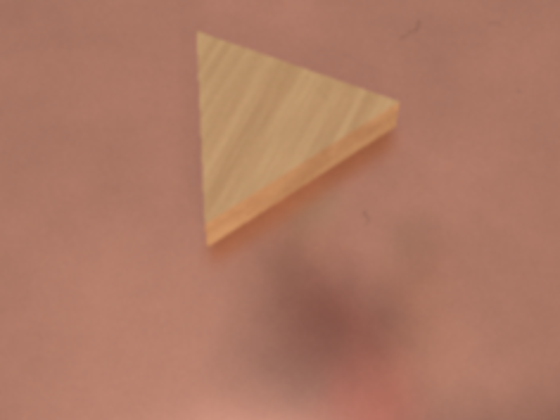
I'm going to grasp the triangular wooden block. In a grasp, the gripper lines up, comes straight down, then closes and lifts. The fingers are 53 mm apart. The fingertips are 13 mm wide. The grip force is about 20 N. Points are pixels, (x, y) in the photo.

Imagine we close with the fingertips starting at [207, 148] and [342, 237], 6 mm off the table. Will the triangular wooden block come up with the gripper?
No
